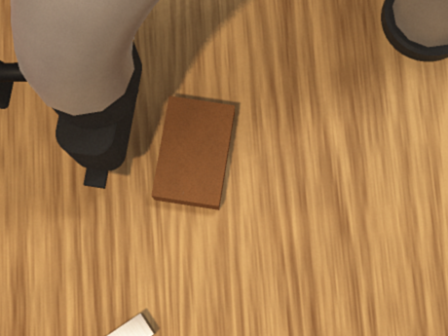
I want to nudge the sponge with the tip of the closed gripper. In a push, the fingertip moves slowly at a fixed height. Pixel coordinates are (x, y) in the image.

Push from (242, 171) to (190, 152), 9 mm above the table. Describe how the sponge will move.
It slides along with almost no turn.
